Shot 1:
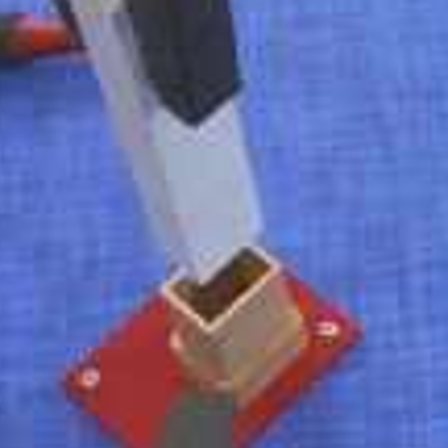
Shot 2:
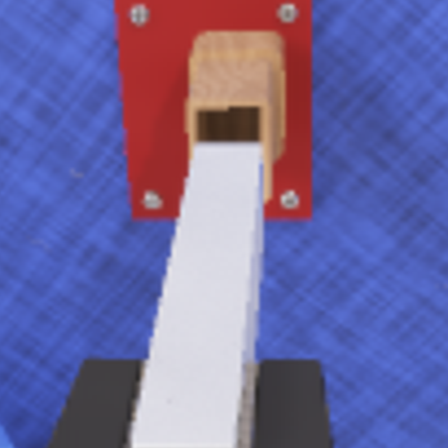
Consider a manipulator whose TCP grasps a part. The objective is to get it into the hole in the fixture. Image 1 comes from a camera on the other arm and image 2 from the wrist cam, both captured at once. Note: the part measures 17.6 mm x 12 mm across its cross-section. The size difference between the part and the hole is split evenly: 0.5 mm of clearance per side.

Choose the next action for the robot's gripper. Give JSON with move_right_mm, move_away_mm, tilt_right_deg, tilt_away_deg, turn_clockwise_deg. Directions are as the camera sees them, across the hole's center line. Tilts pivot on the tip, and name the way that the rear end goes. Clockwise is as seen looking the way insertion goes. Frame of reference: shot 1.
{"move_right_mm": -0.7, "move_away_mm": 1.1, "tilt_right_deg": 0, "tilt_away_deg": 0, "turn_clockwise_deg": 0}
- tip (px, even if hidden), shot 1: (213, 241)
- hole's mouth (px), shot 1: (220, 278)
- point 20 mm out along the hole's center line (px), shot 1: (205, 227)
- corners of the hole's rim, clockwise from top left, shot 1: (168, 289), (231, 232), (272, 267), (210, 325)
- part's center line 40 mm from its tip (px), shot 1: (177, 123)
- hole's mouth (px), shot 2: (229, 151)
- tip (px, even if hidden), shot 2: (230, 188)
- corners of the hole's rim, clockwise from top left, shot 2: (194, 107), (261, 107), (263, 193), (198, 194)
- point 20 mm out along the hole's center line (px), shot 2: (221, 198)
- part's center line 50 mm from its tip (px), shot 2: (208, 346)
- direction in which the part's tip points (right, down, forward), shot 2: [0.00, -0.52, 0.85]
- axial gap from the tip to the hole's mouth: 0.0161 m
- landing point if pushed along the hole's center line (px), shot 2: (235, 151)
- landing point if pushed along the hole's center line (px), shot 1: (225, 281)
